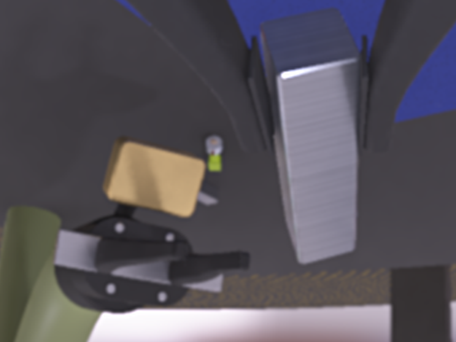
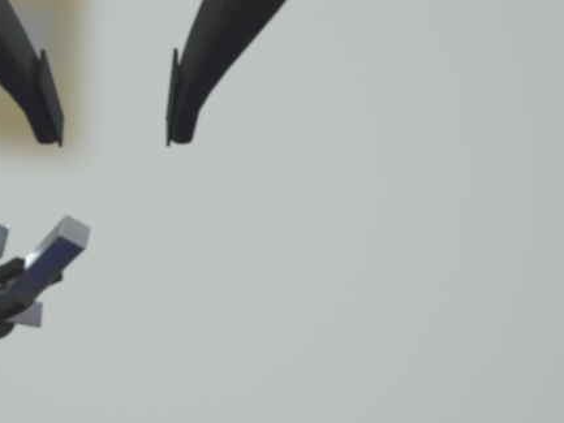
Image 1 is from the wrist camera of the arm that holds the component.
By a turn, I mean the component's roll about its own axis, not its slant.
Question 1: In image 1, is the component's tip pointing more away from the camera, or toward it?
away
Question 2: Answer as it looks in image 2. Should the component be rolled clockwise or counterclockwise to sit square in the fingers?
counterclockwise
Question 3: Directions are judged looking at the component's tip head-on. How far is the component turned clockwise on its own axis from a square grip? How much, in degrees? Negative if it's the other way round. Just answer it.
17.3
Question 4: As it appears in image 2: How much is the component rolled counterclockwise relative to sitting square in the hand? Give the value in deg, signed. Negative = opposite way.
-17.3
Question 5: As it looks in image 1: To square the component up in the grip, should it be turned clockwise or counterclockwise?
clockwise
